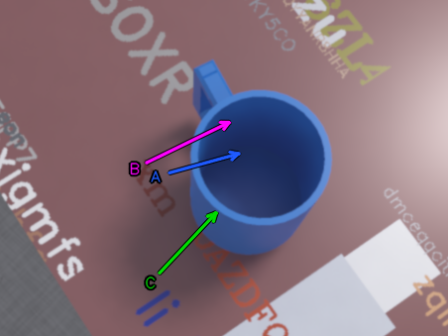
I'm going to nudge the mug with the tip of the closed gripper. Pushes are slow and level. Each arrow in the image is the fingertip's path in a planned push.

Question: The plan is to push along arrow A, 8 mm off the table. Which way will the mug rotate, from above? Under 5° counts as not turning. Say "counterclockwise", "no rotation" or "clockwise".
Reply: clockwise
